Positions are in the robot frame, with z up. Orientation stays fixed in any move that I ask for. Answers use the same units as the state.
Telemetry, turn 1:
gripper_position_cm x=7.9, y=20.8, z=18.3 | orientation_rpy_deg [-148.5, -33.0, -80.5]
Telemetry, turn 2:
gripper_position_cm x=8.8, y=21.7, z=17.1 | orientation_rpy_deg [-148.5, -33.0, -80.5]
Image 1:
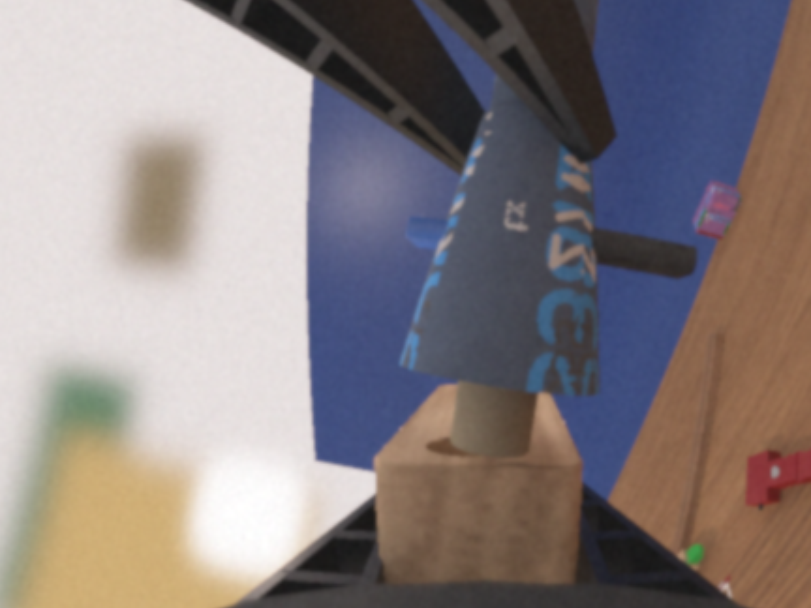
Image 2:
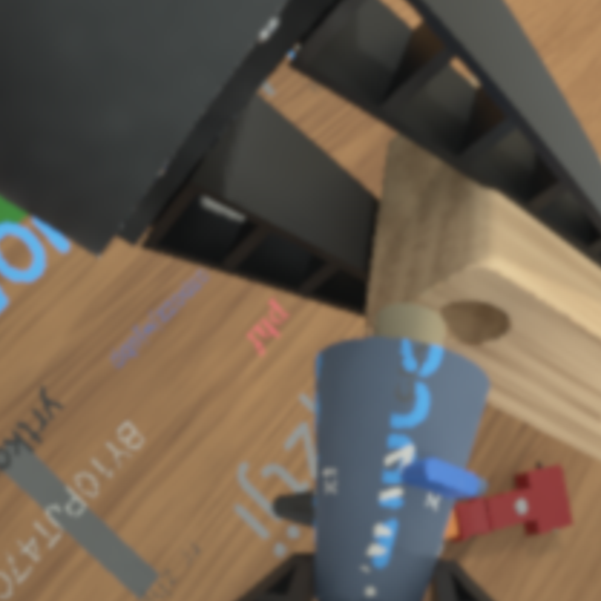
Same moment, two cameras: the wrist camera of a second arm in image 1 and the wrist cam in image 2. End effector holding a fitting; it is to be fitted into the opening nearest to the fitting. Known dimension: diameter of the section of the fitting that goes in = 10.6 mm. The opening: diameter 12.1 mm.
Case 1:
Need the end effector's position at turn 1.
x=7.9, y=20.8, z=18.3

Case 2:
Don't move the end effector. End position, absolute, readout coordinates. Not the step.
x=8.8, y=21.7, z=17.1
